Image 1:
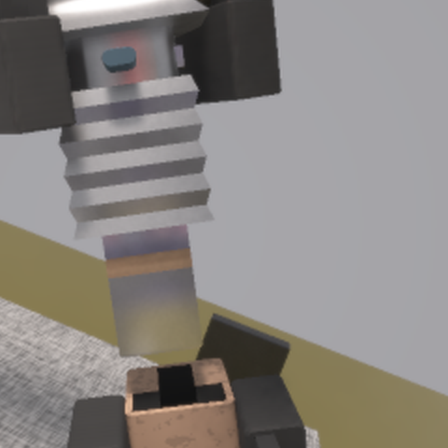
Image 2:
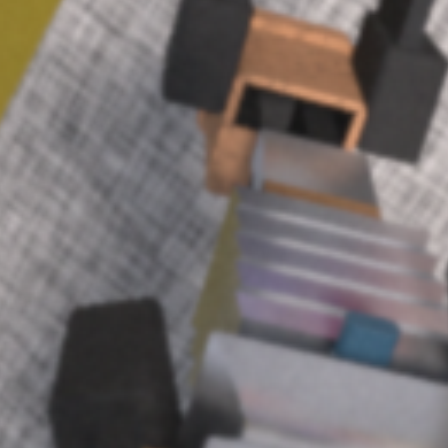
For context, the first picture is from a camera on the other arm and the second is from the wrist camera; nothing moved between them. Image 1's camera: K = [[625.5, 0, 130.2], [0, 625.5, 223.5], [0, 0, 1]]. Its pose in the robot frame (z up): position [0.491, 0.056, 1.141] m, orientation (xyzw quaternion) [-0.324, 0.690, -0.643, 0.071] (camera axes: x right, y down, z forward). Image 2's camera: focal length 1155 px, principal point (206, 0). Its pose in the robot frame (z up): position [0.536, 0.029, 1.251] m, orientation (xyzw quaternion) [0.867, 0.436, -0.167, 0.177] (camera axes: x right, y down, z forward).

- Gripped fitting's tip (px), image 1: (160, 340)
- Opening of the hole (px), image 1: (176, 384)
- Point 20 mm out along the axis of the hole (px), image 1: (163, 289)
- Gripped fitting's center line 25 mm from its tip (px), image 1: (142, 216)
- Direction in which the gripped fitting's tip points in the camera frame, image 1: [0.14, 0.98, 0.13]
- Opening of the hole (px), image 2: (284, 148)
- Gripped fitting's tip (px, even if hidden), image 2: (298, 185)
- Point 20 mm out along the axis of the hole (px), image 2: (293, 208)
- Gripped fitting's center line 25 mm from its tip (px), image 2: (309, 284)
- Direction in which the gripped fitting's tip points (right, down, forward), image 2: [0.02, -0.34, 0.94]
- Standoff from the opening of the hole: 9.2 mm
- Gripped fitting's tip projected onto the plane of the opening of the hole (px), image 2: (294, 159)
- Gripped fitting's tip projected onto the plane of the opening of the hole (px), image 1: (166, 382)
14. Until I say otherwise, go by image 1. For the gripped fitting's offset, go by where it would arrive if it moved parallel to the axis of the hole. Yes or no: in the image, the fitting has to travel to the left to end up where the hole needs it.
No
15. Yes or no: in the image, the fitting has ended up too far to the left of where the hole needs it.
Yes
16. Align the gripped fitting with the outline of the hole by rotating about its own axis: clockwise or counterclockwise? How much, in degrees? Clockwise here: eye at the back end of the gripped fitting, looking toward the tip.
0°
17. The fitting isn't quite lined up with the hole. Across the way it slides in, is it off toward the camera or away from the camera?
away
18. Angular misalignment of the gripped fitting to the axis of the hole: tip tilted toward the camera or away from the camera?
Toward
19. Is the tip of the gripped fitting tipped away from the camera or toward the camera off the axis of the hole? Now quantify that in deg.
4° toward
